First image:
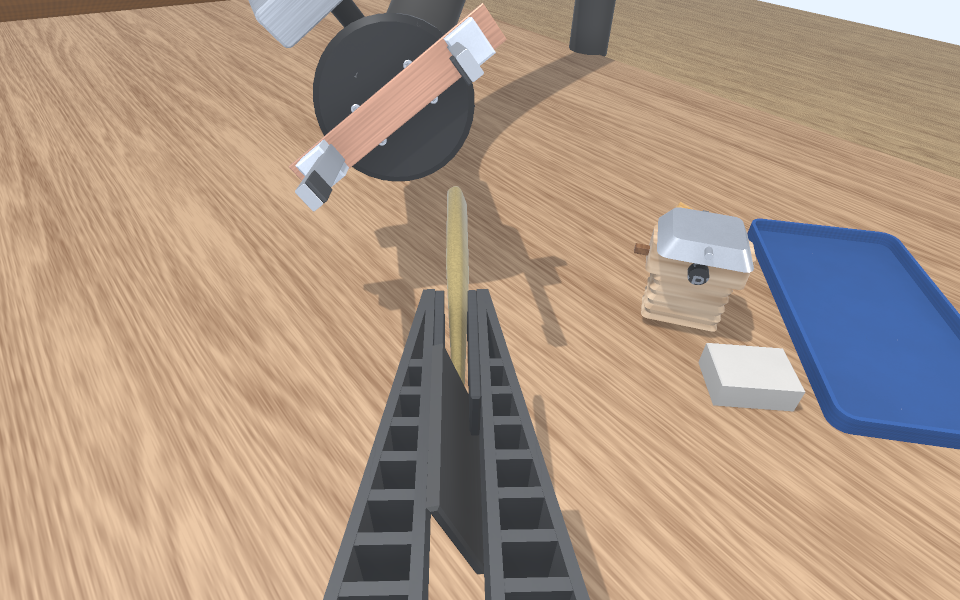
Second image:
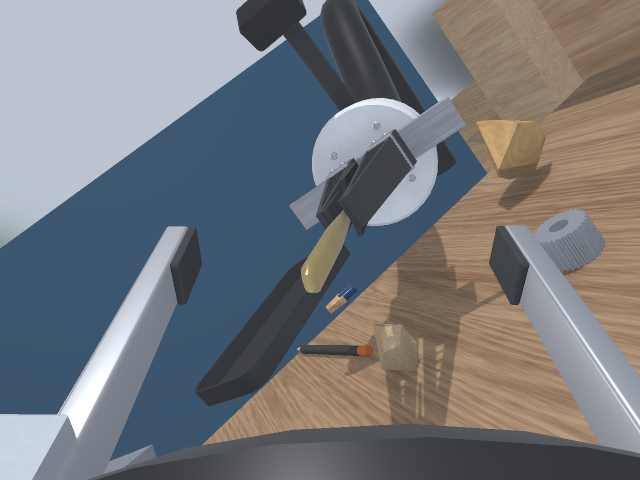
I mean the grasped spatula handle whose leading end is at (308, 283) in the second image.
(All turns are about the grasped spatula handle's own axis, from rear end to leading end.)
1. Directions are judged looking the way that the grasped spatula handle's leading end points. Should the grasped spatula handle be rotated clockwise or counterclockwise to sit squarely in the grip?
Clockwise
